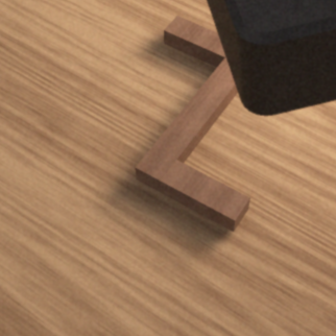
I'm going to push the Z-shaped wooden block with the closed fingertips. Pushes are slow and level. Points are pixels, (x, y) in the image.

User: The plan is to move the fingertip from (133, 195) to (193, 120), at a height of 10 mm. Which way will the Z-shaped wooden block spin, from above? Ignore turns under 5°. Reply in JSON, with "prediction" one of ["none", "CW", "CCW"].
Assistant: {"prediction": "none"}
